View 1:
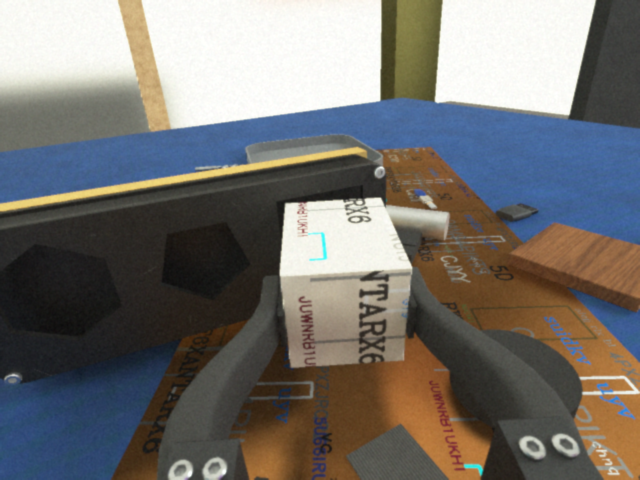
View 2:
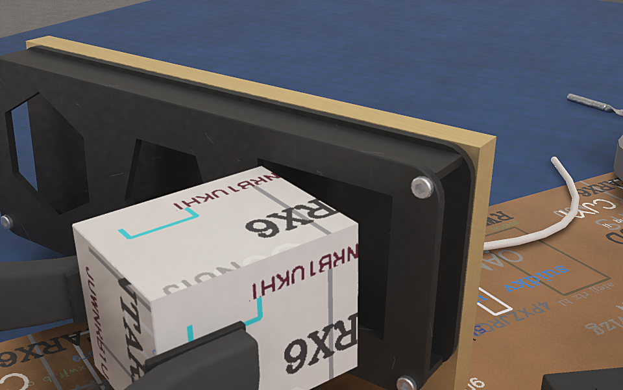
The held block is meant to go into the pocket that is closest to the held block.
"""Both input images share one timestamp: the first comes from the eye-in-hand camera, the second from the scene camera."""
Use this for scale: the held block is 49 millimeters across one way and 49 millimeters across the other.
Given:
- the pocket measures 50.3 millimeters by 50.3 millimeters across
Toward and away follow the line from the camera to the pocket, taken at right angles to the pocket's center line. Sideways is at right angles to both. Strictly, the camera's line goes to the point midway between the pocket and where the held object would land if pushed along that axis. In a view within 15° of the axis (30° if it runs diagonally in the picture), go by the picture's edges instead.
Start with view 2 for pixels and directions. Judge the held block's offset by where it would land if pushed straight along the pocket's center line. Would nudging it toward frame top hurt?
No
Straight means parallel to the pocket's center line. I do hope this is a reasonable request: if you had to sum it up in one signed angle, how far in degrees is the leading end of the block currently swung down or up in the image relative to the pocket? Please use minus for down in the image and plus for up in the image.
-11°
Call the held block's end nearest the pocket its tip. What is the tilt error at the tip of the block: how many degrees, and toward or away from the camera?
16° toward the camera
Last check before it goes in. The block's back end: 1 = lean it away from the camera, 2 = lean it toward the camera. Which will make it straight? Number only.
2
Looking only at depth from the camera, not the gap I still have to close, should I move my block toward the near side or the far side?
Toward the far side.
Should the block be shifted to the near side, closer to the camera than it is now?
No
